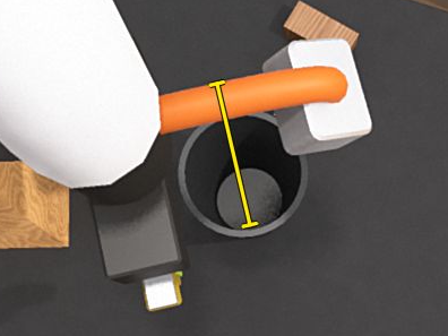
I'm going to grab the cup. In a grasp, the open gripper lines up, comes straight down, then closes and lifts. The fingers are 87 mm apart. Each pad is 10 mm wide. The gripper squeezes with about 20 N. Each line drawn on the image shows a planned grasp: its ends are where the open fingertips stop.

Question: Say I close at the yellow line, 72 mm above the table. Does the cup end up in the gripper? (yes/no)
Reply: no
